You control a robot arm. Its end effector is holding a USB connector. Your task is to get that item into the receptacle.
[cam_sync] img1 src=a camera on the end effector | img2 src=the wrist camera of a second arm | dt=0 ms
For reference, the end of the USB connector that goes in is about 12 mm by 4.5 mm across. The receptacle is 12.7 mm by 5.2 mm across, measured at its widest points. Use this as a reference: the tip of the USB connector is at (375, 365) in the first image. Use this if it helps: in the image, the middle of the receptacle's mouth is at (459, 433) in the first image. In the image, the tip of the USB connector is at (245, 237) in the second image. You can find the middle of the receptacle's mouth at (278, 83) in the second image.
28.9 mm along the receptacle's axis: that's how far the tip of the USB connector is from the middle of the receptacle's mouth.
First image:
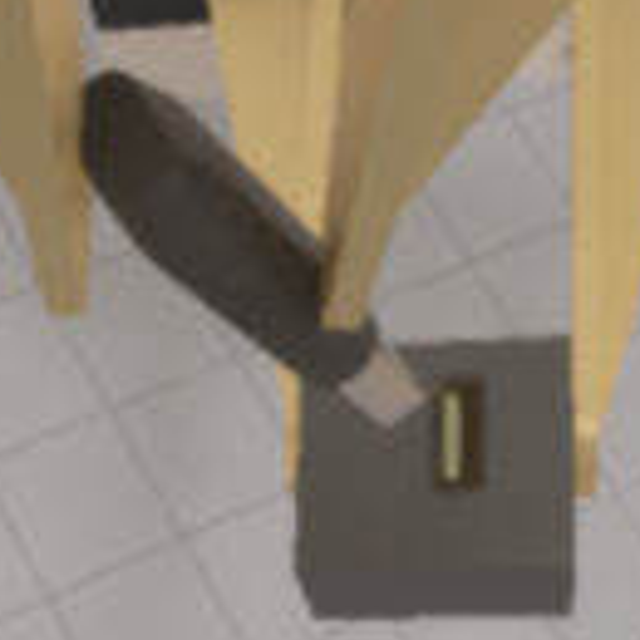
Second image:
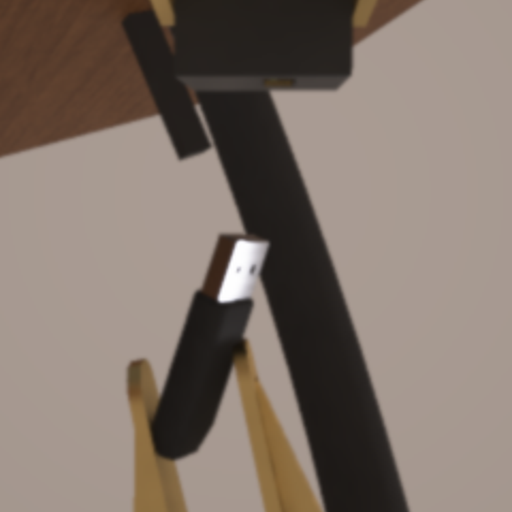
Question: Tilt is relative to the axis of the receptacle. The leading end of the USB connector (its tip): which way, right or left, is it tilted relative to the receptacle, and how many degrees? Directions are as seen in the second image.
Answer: Right, 18°
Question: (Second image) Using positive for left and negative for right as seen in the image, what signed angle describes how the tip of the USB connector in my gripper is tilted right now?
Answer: -18°
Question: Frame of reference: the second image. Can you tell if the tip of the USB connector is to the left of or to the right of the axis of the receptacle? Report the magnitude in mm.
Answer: left, 6.2 mm
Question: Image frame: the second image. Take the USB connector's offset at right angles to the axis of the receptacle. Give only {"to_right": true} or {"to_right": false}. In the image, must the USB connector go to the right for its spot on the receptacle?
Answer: {"to_right": true}
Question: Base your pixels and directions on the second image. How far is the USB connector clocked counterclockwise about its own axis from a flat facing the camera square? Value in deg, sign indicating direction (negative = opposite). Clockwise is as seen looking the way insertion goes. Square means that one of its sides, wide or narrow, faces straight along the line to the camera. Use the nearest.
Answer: 30
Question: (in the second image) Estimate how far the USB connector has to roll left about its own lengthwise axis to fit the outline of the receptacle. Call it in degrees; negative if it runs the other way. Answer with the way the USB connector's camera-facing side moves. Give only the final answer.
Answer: -30
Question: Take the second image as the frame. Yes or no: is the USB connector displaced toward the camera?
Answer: No
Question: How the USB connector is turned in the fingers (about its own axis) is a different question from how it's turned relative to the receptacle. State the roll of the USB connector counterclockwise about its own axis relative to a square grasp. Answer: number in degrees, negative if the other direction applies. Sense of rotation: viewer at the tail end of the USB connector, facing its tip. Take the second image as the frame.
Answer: 31
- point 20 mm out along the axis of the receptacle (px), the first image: (449, 353)
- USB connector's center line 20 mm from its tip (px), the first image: (276, 279)
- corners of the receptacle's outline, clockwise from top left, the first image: (435, 379), (483, 377), (483, 488), (434, 489)
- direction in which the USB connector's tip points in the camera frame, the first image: [0.49, 0.18, 0.85]
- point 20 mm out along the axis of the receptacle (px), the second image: (278, 192)
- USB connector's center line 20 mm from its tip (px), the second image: (213, 333)
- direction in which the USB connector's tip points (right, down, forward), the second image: [0.31, -0.94, -0.10]
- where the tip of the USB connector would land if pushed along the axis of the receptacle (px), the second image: (245, 85)
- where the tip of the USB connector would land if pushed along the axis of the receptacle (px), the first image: (400, 479)
